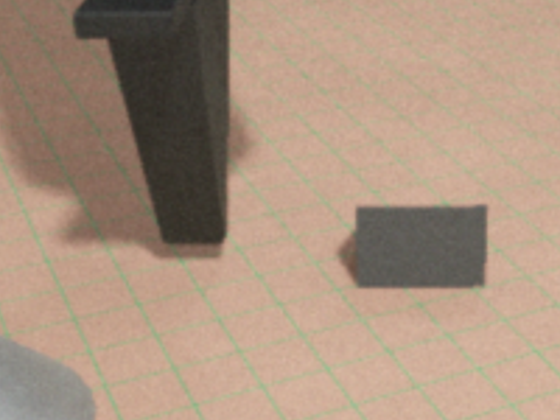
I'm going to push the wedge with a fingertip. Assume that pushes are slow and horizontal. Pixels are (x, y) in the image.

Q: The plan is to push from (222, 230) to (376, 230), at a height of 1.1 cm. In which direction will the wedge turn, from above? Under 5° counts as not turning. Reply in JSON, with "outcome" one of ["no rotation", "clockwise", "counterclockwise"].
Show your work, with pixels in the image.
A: In the image, it goes mostly right.
The center of mass is at (421, 237). Projected to the push's height, it's at (421, 230).
The push's line passes through the center of mass.
Pushing right, through the center of mass, slides it with almost no turn.
Answer: {"outcome": "no rotation"}
